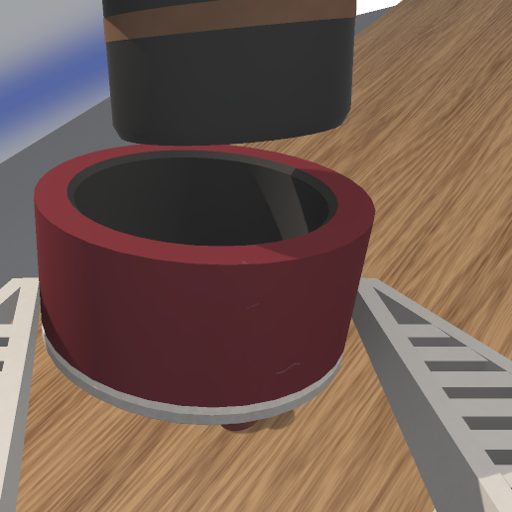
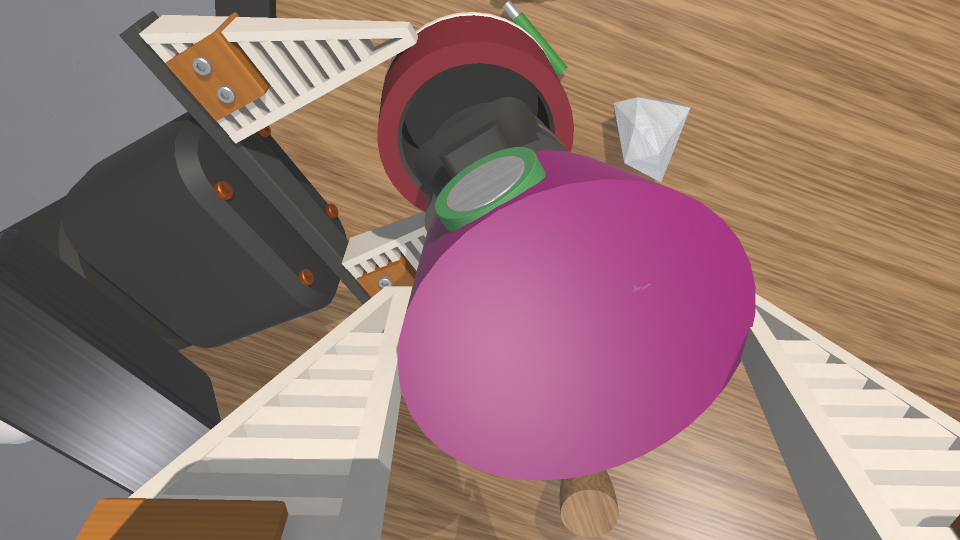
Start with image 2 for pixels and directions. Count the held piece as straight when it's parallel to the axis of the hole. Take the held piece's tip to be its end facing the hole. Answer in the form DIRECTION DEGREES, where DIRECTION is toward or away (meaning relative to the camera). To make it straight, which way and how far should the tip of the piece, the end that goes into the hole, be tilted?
toward 7

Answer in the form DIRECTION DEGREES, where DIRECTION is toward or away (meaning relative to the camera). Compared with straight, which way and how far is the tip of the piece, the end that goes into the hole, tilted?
away 7

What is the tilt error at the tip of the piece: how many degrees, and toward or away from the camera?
7° away from the camera

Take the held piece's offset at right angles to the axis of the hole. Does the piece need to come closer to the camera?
Yes.

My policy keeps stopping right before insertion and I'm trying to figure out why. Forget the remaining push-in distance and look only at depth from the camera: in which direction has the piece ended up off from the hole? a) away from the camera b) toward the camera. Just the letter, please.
a

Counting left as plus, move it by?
2.1 mm

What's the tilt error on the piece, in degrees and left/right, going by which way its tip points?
6° left

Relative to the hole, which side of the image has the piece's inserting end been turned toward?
Left

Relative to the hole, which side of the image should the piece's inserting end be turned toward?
Right
